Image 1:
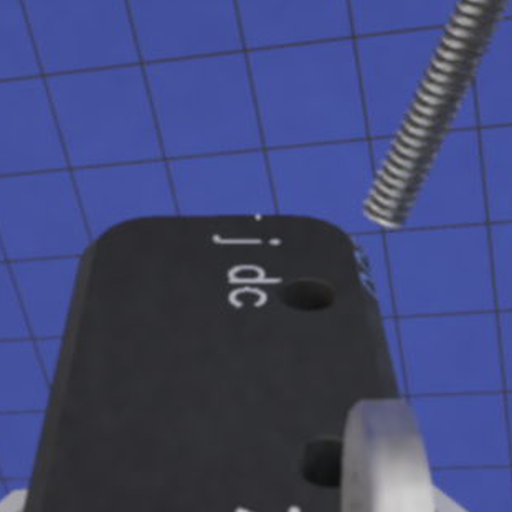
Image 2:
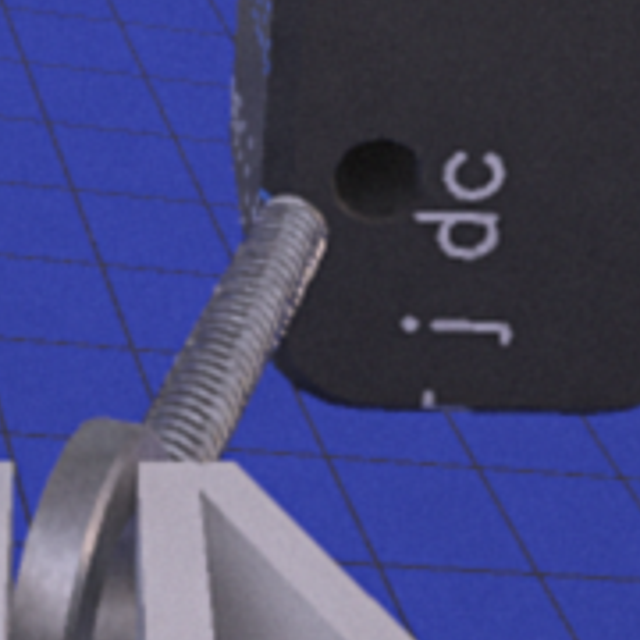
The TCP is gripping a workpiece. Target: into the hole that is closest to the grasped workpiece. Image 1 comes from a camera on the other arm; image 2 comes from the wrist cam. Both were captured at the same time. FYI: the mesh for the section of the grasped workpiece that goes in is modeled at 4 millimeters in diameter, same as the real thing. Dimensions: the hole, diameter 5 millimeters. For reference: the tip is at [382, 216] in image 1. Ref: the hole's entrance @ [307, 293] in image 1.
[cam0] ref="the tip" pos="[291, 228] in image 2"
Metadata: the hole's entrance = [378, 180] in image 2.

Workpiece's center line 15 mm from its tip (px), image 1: [457, 55]
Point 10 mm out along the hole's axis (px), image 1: [311, 193]
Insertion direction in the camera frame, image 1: [0.00, 0.88, 0.47]
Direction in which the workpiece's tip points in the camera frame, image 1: [-0.33, 0.83, 0.45]
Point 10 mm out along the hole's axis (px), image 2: [402, 271]
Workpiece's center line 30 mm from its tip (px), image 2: [116, 564]
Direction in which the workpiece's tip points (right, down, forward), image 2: [0.30, -0.30, 0.91]
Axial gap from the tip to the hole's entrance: 8.7 mm
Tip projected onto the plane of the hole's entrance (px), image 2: [277, 151]
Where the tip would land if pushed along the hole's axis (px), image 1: [376, 303]
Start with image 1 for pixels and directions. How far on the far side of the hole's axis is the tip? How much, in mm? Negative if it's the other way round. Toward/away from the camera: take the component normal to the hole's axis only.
-0.9
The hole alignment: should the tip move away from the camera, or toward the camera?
Away
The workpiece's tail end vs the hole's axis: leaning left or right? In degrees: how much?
Right, 19 deg
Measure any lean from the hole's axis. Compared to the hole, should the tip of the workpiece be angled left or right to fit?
Right.
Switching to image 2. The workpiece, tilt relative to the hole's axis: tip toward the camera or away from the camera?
Away
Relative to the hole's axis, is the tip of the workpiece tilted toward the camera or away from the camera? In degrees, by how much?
Away, 5 deg
